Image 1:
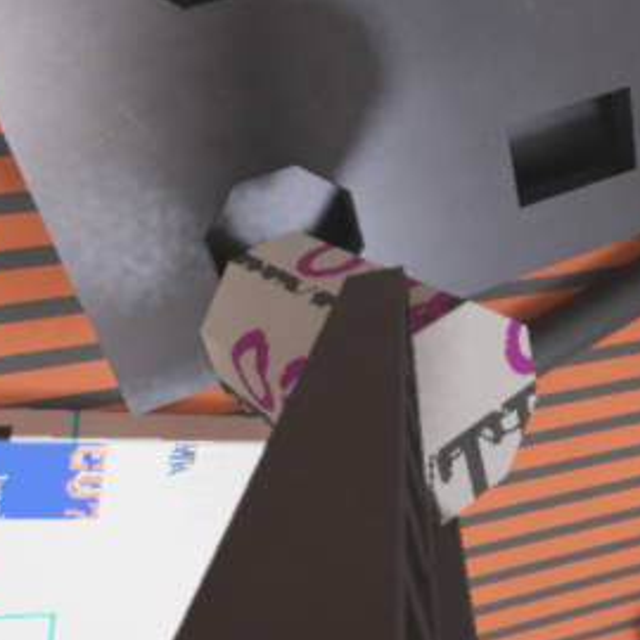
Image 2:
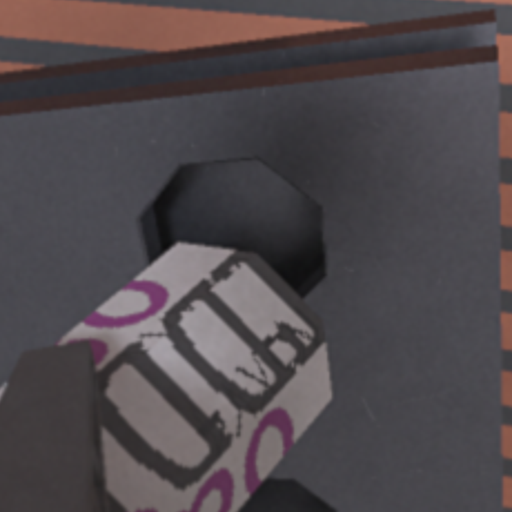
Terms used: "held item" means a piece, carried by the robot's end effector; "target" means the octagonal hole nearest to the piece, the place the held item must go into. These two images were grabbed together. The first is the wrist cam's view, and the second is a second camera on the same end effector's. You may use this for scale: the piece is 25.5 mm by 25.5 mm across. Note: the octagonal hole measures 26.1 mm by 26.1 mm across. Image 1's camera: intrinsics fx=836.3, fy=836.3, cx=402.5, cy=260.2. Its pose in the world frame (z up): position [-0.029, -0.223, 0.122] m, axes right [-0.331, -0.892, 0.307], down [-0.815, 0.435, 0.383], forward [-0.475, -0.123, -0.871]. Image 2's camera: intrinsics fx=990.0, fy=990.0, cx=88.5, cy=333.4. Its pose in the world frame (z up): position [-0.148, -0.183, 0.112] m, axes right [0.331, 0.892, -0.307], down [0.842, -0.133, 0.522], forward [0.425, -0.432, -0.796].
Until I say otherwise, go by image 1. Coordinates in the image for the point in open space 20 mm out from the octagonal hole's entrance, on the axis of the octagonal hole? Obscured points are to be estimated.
(310, 289)
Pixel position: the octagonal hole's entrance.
(286, 242)
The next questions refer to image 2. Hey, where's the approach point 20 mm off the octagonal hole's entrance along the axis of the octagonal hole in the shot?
(201, 318)
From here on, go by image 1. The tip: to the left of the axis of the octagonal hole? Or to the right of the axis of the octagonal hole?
Left
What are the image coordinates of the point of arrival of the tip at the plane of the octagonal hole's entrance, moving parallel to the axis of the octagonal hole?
(258, 254)
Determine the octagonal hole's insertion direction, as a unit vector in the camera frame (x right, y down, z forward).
[-0.31, -0.38, 0.87]
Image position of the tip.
(286, 320)
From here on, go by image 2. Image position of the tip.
(231, 340)
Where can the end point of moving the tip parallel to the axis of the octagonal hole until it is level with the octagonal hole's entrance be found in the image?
(267, 244)
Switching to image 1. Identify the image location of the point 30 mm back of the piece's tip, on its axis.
(410, 390)
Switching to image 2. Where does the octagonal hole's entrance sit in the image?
(231, 248)
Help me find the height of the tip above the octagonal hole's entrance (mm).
26.2 mm
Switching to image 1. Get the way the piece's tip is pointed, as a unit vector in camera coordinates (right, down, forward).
[-0.61, -0.23, 0.76]
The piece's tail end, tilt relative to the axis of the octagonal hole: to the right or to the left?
Right
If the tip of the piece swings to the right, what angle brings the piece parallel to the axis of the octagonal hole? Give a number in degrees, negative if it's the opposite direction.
+20
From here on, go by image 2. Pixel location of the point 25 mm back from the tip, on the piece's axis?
(109, 461)
